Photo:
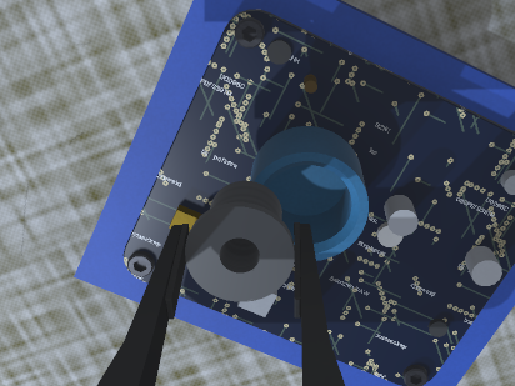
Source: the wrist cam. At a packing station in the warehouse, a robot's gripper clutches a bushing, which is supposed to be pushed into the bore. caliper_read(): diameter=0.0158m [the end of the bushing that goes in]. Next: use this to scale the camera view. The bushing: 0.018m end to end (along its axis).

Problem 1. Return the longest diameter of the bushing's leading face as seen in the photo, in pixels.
72 px

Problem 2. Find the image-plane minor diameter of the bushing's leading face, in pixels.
64 px

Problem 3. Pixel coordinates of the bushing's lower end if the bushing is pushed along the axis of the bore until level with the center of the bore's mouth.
[246, 208]

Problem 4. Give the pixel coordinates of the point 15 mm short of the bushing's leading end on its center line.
[240, 248]

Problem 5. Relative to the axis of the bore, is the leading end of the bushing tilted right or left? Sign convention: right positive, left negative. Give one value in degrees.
0.3

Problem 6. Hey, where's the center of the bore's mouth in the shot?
[307, 208]

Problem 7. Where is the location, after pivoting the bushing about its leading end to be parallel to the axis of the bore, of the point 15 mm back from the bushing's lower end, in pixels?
[241, 248]

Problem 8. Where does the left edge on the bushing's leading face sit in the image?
[210, 211]

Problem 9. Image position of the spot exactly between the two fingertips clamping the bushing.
[241, 231]

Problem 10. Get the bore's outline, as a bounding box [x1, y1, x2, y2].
[263, 168, 352, 247]

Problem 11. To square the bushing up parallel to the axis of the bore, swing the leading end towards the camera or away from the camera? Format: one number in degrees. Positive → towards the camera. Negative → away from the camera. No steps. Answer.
-0.1

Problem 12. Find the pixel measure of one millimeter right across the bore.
4.5

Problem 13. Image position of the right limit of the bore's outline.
[352, 210]

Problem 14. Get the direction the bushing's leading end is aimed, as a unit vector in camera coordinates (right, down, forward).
[0.01, -0.36, 0.93]

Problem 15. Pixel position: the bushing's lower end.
[246, 213]

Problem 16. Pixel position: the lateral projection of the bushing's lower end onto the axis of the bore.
[307, 213]
